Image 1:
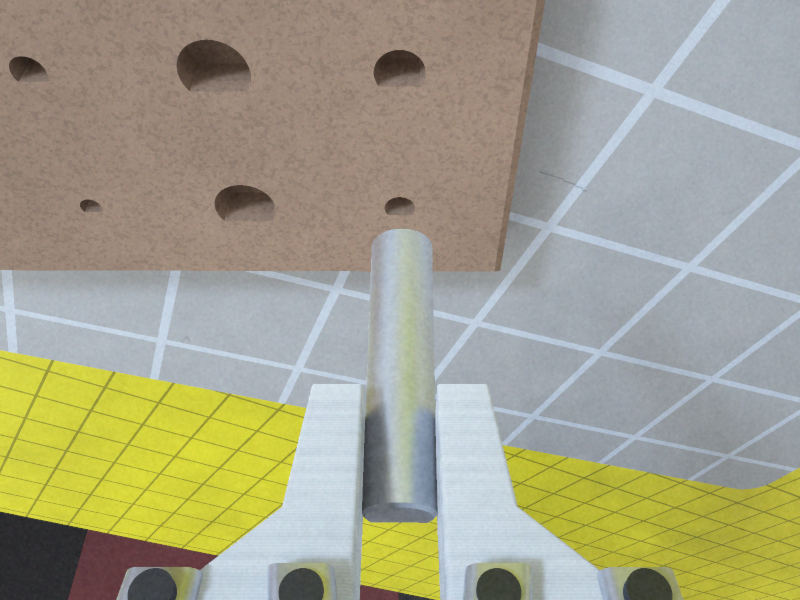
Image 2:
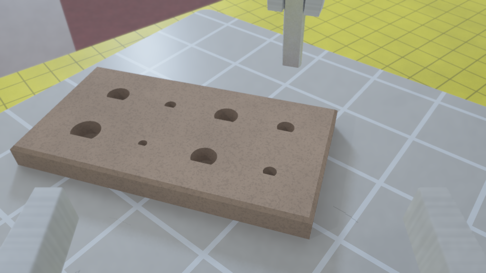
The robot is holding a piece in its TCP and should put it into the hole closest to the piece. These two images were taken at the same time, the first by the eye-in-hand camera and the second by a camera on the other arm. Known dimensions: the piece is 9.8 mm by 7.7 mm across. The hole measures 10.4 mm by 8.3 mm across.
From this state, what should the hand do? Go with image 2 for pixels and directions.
Tilt the piece's tail end 6 degrees away from the camera, pivoting on its tip. Shift the piece 2.3 mm away from the camera. Then push it straight in.
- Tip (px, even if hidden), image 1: (402, 245)
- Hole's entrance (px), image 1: (399, 73)
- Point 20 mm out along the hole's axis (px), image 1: (399, 137)
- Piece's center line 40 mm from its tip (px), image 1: (399, 488)
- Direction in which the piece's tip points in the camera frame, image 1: [0.01, -0.84, 0.54]
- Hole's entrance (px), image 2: (285, 127)
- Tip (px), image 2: (291, 63)
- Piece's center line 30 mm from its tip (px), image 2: (294, 10)
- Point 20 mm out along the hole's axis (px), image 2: (288, 100)
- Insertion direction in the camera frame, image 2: [0.01, 0.74, 0.68]
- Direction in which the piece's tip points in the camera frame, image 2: [0.04, 0.67, 0.75]
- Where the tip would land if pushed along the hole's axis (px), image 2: (285, 130)
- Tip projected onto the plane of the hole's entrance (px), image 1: (402, 83)
